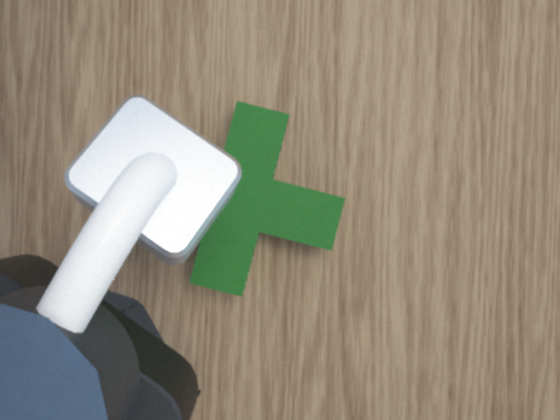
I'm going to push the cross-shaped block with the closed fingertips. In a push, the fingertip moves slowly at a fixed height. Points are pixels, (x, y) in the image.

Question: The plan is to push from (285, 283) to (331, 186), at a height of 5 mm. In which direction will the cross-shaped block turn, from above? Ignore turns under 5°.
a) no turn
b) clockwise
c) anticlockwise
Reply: c
